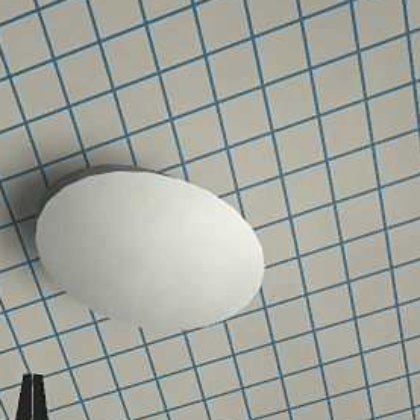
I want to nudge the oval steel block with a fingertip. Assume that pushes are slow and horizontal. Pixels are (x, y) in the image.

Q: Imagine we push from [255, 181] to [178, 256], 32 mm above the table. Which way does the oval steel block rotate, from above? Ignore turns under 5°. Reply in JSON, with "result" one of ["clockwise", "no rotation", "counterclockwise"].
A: {"result": "clockwise"}
